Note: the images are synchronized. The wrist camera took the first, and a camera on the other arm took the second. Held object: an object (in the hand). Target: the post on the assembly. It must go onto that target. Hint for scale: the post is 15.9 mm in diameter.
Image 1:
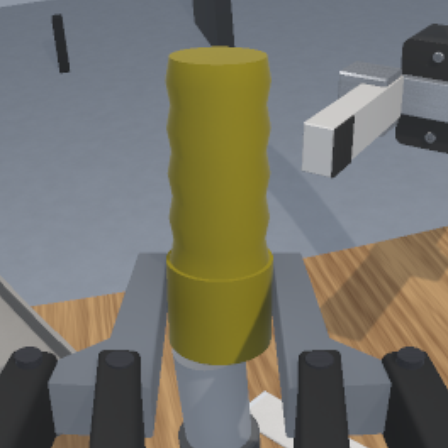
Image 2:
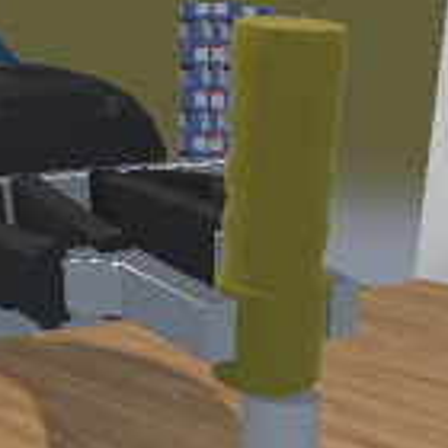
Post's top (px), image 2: (281, 393)
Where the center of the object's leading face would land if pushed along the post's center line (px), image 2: (264, 392)
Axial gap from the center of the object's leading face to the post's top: 4 mm
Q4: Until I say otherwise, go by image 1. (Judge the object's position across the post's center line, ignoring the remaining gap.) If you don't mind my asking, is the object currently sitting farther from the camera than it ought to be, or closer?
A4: closer
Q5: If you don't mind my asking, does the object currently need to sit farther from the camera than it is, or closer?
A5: farther
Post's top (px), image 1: (208, 346)
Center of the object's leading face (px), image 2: (265, 374)
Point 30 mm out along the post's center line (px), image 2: (291, 238)
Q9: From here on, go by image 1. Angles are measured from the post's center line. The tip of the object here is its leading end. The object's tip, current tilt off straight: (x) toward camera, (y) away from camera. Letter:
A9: x
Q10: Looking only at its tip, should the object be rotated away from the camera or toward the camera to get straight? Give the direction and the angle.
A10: Away from the camera, 8°
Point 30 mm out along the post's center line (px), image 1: (194, 232)
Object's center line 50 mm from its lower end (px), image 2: (285, 99)
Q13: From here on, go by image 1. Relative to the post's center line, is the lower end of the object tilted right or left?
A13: Left
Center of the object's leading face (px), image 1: (220, 338)
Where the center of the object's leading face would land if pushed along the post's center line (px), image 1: (221, 351)
